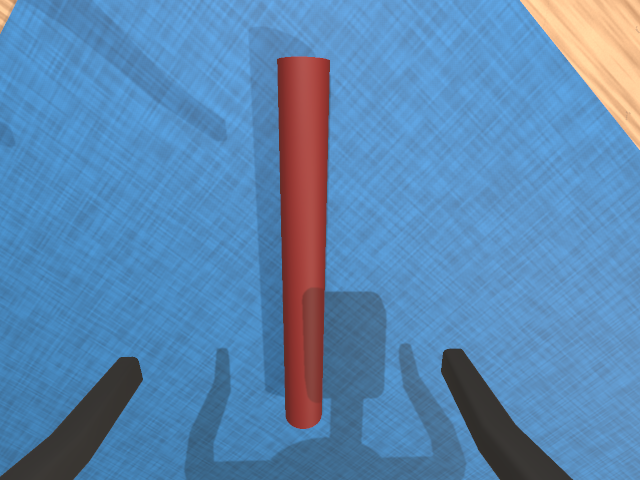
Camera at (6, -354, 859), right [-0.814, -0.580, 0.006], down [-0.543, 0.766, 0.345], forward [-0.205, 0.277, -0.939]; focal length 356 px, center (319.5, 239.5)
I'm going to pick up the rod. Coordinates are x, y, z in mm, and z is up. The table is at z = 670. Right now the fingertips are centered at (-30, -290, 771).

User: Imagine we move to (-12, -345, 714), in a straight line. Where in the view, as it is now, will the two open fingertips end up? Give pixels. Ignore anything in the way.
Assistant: (227, 158) and (455, 151)

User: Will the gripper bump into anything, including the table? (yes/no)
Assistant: no
